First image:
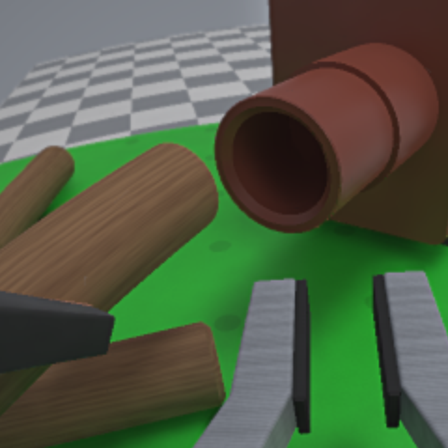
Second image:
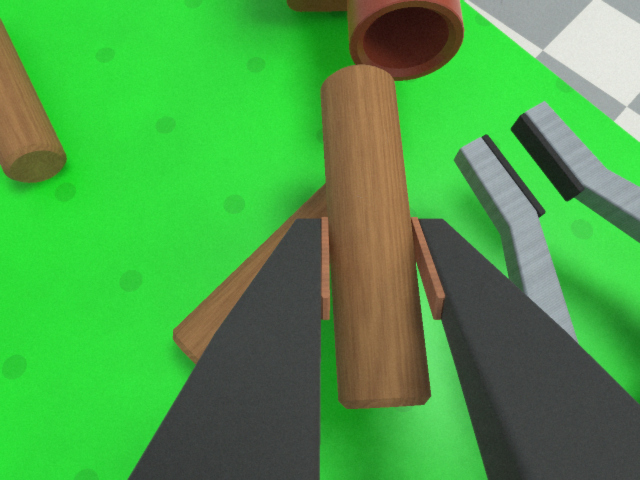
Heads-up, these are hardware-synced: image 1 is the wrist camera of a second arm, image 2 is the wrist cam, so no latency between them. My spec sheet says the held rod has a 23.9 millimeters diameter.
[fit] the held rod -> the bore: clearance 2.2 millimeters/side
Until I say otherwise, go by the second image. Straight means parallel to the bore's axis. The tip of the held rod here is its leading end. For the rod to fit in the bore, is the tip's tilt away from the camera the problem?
No
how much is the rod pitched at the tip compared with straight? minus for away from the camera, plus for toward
+2.0°
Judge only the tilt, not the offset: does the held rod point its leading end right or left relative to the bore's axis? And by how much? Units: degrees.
Left, 1.4 degrees
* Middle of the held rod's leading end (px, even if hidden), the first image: [183, 183]
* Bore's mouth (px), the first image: [273, 167]
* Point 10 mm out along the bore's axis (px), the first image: [250, 182]
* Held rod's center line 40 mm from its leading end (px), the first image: [66, 271]
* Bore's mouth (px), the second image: [405, 45]
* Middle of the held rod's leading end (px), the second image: [357, 84]
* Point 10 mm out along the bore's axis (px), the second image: [408, 69]
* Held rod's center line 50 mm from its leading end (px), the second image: [369, 231]
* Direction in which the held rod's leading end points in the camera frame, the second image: [-0.05, -0.94, 0.32]
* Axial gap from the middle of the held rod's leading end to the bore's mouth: 14.8 mm
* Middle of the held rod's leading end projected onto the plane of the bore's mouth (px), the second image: [355, 47]
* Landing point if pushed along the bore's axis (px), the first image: [219, 162]
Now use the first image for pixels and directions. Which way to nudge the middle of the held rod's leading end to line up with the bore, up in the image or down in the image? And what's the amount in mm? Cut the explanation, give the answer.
Down, 8.5 mm
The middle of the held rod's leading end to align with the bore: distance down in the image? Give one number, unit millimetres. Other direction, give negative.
8.5
